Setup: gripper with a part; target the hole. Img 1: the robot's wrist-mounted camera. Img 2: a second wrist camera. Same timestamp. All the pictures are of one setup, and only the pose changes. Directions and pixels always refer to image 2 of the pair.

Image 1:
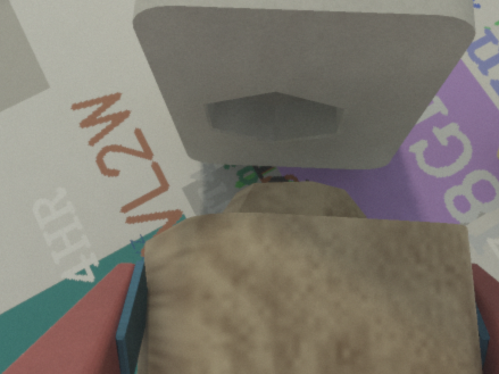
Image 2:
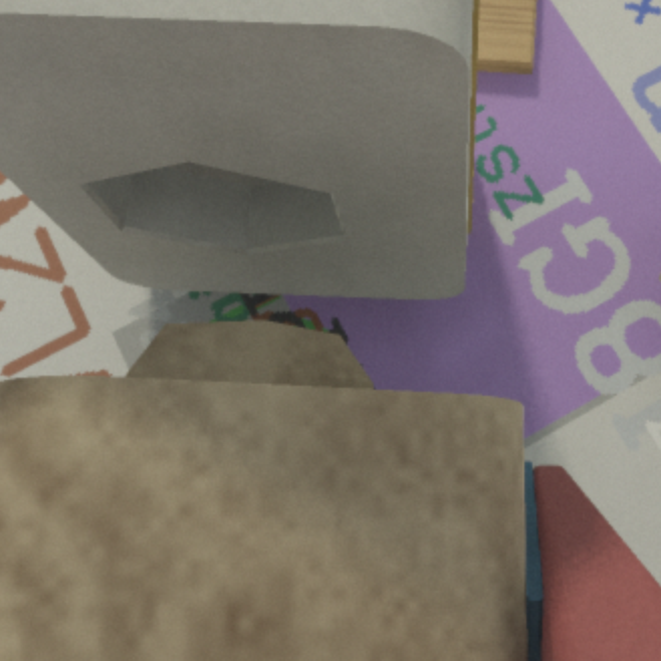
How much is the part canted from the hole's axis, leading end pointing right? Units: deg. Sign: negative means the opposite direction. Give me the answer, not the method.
-3
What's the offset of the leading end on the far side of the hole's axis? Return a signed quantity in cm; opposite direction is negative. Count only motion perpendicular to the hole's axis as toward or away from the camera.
+0.39
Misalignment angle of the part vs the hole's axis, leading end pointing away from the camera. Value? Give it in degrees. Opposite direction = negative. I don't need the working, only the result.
-2
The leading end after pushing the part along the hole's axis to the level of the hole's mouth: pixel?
[258, 227]
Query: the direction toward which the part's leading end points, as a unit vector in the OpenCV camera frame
[0.00, -0.95, 0.32]
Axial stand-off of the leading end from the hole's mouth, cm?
1.35 cm

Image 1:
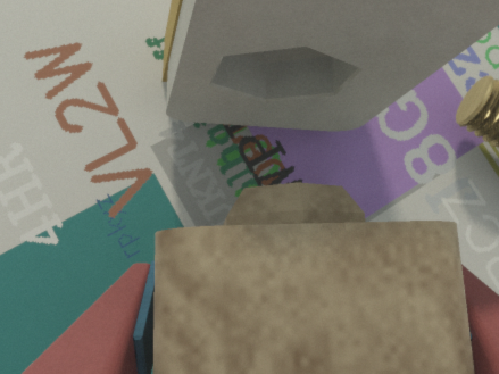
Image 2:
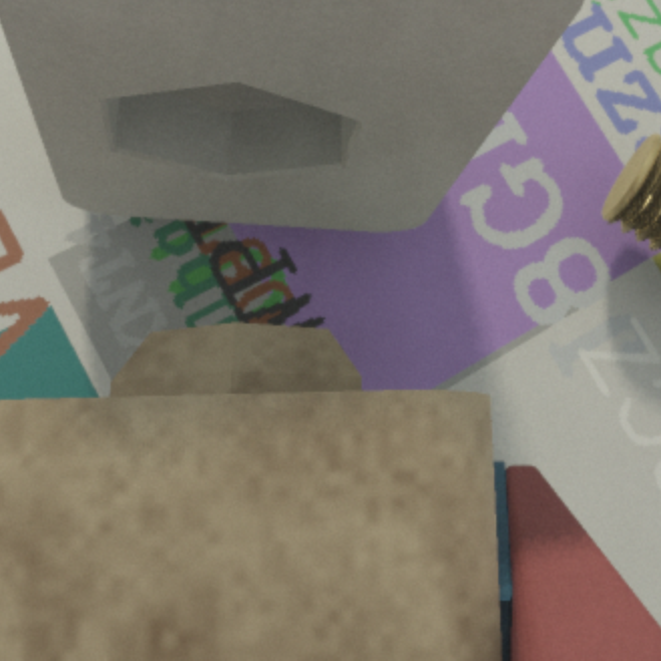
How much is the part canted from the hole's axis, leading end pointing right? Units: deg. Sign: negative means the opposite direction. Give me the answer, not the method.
-2
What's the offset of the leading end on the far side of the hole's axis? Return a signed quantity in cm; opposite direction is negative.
+0.74
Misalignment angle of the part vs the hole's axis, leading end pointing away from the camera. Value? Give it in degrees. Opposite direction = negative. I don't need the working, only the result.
-2
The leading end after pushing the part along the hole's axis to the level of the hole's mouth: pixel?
[255, 160]
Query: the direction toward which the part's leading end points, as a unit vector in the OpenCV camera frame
[-0.04, -0.96, 0.28]
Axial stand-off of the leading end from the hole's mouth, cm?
2.18 cm

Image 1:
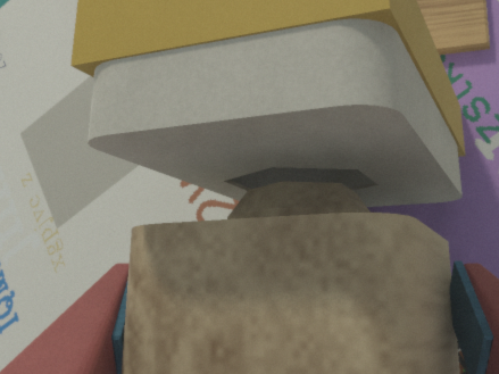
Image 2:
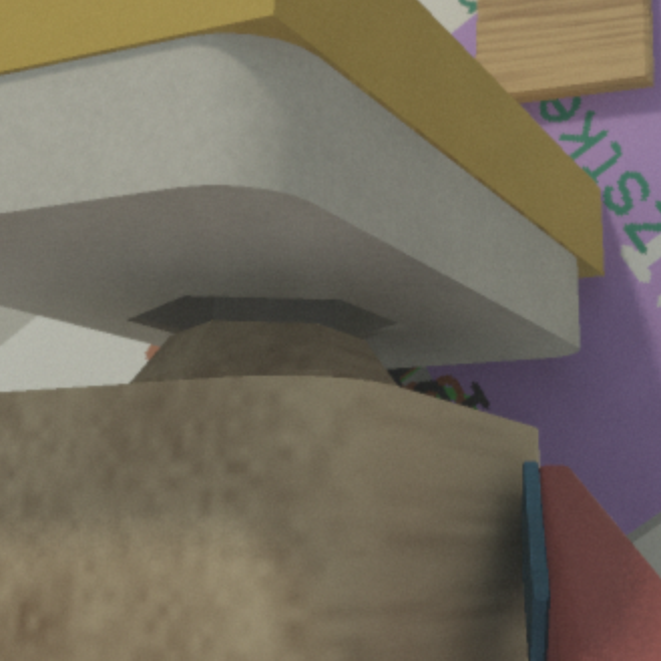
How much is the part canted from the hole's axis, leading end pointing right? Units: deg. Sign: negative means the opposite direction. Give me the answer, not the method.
0
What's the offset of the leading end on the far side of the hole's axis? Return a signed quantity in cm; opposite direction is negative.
0.00
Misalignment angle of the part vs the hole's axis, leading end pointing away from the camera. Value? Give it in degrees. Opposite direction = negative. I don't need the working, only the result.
0
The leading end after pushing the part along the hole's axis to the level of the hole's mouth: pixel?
[269, 323]
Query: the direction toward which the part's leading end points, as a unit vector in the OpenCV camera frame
[0.00, -0.95, 0.32]
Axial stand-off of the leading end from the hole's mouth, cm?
0.17 cm

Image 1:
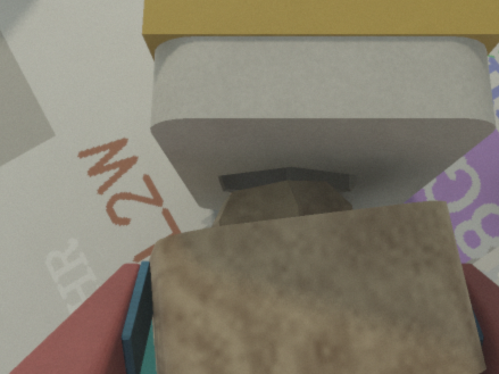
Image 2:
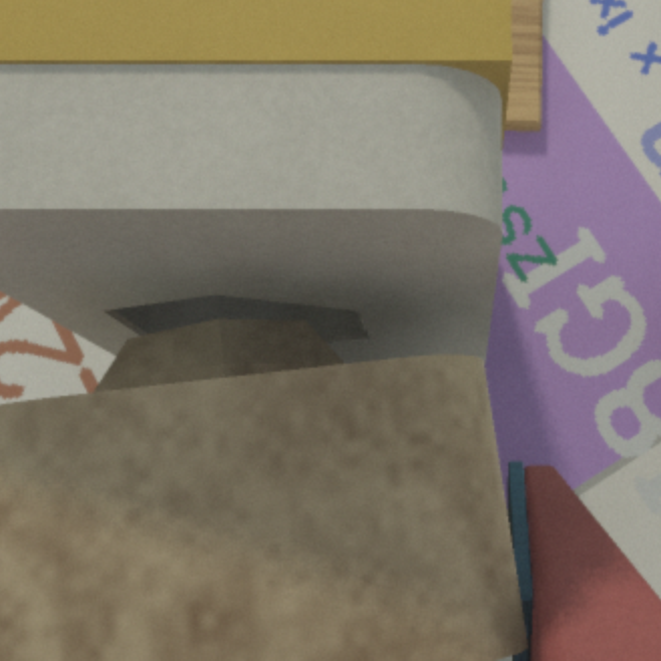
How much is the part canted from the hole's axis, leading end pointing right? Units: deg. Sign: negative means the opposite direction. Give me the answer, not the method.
-8
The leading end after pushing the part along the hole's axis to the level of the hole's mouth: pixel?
[218, 325]
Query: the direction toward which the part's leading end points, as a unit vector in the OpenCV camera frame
[-0.15, -0.94, 0.31]
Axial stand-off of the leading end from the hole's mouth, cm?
0.17 cm
